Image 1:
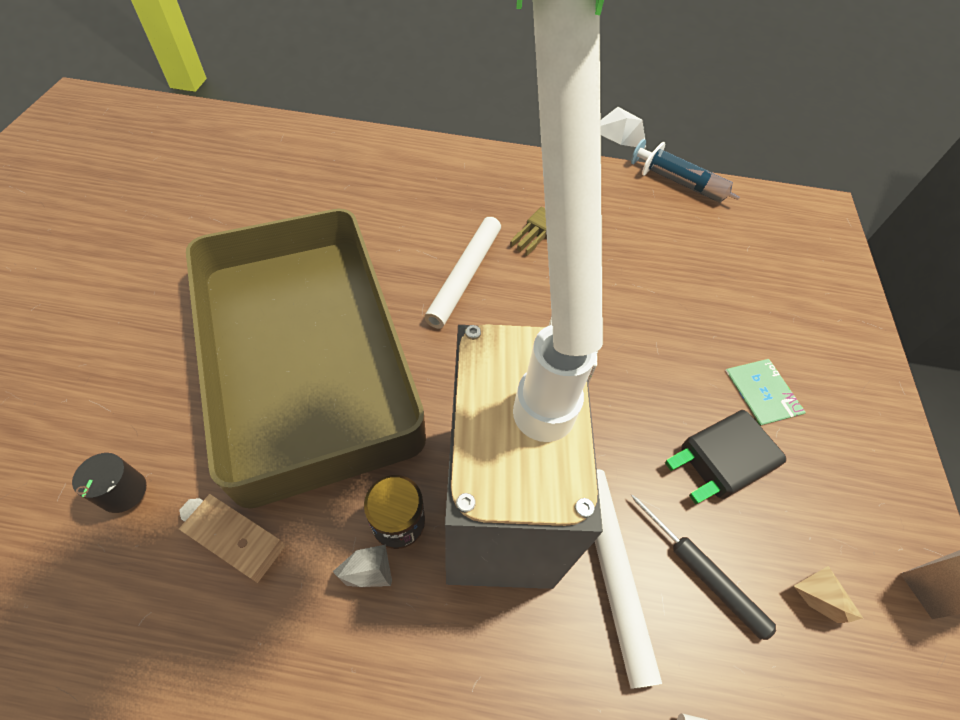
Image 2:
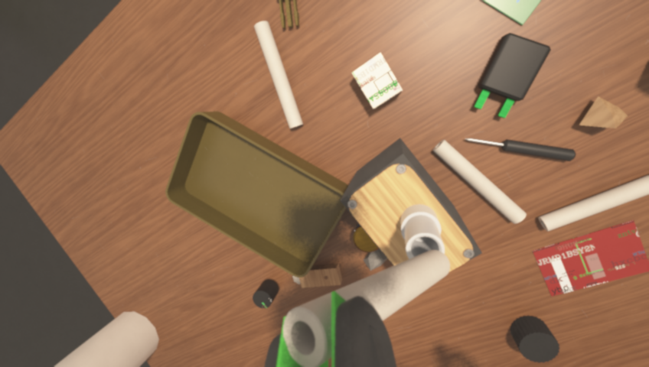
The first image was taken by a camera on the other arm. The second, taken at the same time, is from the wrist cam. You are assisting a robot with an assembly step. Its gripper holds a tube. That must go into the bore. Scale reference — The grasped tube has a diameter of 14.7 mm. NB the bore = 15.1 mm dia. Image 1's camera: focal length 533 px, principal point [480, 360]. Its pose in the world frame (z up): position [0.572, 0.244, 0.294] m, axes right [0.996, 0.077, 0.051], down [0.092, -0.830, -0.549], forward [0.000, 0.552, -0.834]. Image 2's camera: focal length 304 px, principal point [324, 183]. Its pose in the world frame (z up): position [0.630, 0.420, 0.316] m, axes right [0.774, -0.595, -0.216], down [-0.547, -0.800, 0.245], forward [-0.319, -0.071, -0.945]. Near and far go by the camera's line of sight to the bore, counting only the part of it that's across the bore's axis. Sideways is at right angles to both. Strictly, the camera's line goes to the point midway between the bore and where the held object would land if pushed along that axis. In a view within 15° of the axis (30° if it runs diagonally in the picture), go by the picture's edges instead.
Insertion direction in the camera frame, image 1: [-0.05, 0.55, 0.83]
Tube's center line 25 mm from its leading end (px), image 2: [418, 273]
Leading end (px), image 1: [577, 343]
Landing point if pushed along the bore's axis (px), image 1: [571, 361]
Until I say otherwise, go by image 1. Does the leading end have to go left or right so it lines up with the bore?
Left
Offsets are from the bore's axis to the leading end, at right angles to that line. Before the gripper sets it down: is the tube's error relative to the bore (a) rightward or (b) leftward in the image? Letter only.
a
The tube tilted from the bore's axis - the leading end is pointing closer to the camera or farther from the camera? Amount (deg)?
23° closer
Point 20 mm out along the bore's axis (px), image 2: [429, 268]
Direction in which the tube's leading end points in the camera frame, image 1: [0.12, 0.87, 0.48]
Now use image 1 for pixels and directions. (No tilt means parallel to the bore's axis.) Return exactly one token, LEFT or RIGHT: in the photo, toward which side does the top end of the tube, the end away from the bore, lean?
LEFT
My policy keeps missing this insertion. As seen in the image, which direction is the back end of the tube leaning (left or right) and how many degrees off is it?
Left, 18 degrees
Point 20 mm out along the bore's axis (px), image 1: [577, 310]
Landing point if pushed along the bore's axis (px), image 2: [433, 255]
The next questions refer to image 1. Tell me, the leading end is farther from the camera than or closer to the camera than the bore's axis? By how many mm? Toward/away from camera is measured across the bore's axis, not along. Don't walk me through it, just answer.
4 mm closer
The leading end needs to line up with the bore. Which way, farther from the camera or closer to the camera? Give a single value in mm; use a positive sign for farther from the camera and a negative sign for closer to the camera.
4
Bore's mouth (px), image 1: [564, 349]
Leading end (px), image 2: [435, 264]
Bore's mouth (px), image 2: [425, 250]
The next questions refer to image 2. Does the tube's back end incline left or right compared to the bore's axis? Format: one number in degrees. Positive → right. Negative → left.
-20
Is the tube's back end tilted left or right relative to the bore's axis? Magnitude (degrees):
20° left
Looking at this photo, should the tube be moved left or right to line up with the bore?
It should be moved left.
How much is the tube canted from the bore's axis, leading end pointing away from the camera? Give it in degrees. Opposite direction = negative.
21
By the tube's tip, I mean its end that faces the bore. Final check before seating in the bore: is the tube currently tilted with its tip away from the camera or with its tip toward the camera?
It is tilted with its tip 21° away from the camera.
